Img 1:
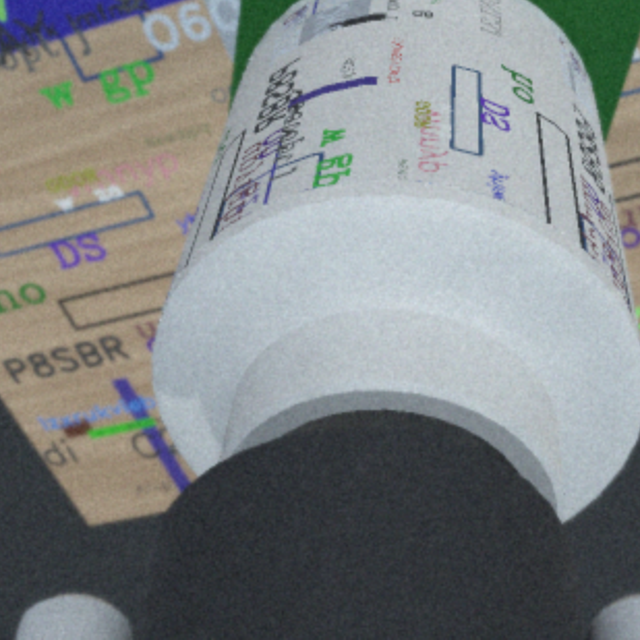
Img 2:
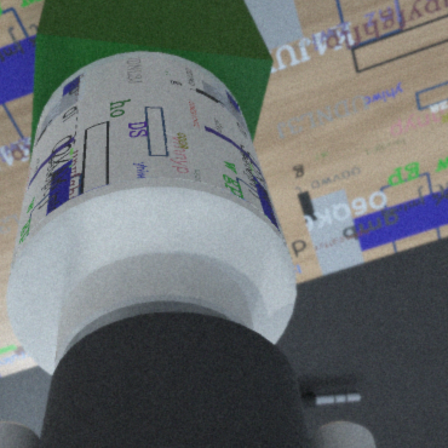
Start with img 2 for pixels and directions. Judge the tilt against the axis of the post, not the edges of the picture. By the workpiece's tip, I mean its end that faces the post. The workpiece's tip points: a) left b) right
b
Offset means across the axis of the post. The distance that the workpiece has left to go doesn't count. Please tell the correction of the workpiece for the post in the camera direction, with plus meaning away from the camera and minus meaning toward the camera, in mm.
+1.1 mm
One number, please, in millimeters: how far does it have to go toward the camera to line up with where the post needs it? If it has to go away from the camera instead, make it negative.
-1.1 mm
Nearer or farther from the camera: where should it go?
farther
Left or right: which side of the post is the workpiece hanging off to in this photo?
right
